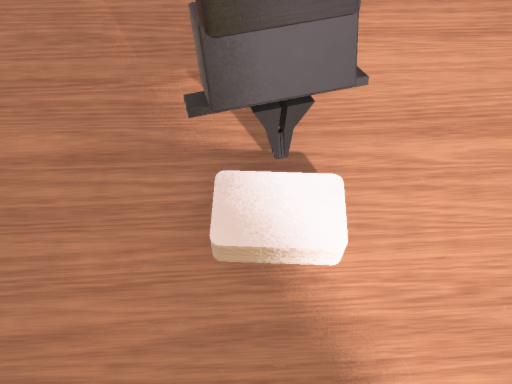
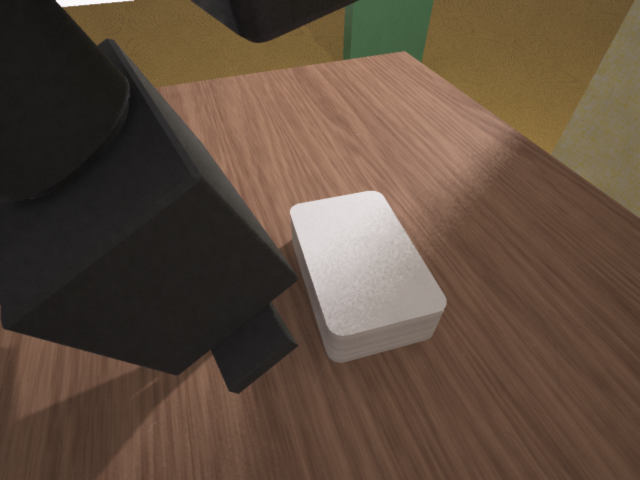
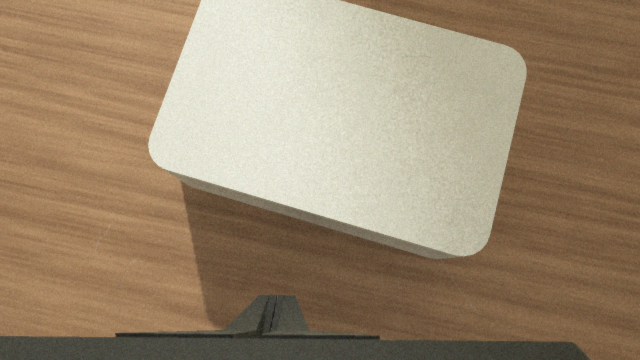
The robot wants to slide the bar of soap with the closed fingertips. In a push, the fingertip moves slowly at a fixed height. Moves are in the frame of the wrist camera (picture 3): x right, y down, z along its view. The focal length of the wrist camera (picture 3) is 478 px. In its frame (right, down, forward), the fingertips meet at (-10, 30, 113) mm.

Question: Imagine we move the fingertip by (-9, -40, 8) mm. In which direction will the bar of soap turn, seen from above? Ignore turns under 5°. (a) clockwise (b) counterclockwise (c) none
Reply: a

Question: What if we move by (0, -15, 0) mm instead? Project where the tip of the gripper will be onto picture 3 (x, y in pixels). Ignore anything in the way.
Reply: (277, 241)

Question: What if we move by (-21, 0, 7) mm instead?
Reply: (195, 299)
